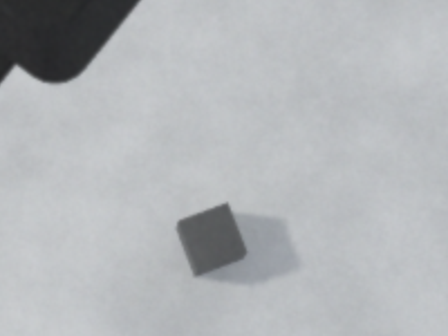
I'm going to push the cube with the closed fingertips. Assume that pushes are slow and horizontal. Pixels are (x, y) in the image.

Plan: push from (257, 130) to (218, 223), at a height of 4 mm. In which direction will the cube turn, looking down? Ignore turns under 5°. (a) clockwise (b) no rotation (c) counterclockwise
b

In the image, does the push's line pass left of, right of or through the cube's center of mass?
Through it

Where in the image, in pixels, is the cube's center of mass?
(210, 240)

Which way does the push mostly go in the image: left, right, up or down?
down
